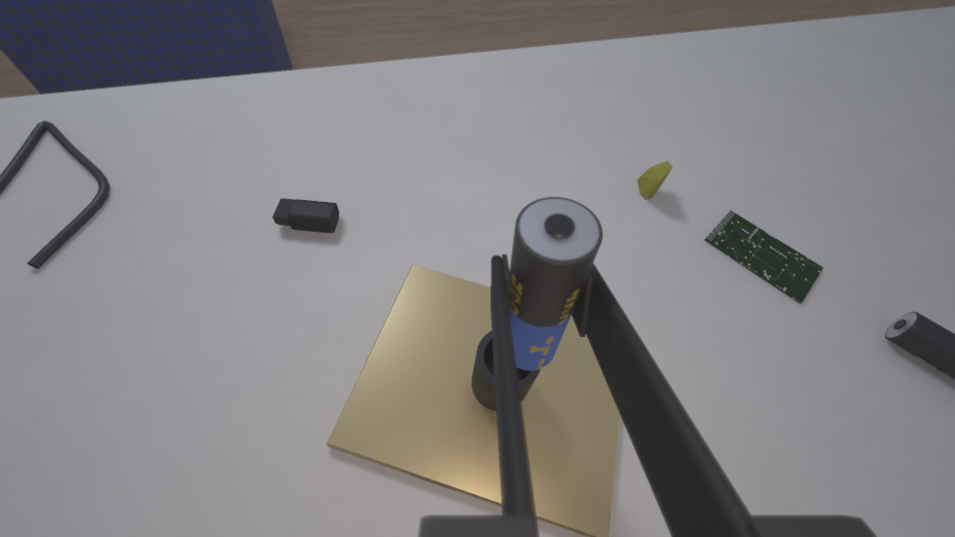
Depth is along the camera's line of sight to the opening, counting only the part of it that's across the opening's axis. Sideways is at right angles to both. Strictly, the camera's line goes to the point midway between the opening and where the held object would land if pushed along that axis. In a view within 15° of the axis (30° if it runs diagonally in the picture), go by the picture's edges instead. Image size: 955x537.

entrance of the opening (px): [509, 356]
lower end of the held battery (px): [528, 344]
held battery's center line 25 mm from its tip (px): [536, 314]
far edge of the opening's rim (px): [518, 335]
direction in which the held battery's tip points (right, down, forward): [0.00, 0.56, 0.83]
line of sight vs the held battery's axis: 24°
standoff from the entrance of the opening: 22.9 mm
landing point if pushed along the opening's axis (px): [519, 365]
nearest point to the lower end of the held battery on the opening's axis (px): [517, 334]

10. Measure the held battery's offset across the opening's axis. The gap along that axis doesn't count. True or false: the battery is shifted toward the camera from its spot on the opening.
True

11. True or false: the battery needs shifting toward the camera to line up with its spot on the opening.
False

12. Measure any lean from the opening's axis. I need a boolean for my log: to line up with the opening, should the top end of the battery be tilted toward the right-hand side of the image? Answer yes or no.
yes

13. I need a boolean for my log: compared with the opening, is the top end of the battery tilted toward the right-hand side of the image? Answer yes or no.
no

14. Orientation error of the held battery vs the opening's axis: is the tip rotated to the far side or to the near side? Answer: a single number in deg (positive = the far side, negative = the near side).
2

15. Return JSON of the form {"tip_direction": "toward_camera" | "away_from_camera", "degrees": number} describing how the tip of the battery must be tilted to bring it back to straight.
{"tip_direction": "toward_camera", "degrees": 2}
